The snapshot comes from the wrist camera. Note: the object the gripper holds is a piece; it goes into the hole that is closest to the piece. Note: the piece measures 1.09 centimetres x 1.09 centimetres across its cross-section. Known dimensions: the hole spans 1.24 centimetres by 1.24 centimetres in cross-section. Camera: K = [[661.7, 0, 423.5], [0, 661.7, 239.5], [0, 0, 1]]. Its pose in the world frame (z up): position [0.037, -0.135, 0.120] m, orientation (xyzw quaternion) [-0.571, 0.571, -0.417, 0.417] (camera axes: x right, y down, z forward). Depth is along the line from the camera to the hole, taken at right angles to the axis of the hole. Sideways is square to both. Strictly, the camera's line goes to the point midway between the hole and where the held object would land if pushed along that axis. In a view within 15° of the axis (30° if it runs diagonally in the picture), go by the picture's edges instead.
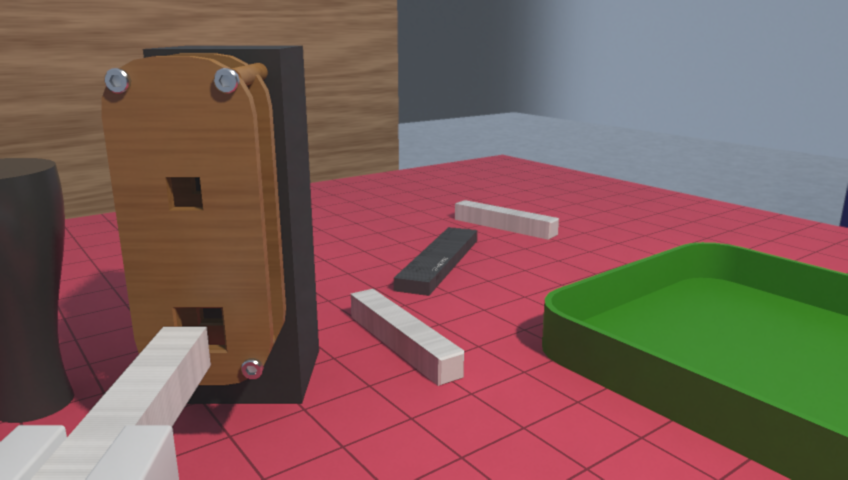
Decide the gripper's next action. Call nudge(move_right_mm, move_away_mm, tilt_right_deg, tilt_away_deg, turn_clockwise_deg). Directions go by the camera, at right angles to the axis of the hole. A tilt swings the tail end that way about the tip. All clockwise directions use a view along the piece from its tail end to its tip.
nudge(0.2, -0.2, 0, 0, 0)

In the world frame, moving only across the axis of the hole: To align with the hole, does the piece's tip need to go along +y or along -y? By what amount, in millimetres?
-y, 0.3 mm

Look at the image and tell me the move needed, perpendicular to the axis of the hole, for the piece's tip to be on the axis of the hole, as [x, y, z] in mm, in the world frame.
[0.0, -0.3, 0.1]

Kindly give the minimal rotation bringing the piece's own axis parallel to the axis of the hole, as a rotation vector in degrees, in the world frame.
[0, 0, 0]

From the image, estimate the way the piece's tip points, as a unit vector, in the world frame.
[1.00, 0.00, 0.00]
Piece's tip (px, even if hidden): (188, 344)
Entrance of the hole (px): (200, 330)
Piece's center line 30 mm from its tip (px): (140, 408)
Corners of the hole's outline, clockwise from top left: (174, 309), (220, 309), (225, 350), (179, 350)
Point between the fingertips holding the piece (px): (101, 465)
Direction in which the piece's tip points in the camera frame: [0.00, -0.31, 0.95]
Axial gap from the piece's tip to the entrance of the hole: 8.6 mm
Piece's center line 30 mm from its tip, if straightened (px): (140, 408)
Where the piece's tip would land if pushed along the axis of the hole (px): (199, 330)
